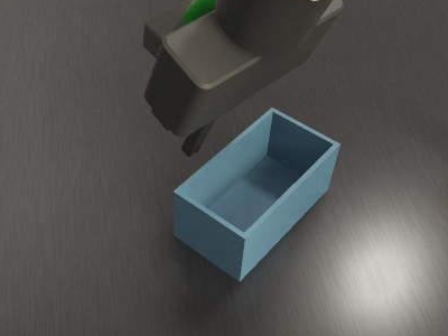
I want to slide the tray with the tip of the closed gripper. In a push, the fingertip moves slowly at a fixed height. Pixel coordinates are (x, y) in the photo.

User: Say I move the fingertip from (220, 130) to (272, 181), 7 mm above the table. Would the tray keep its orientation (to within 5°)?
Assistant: No
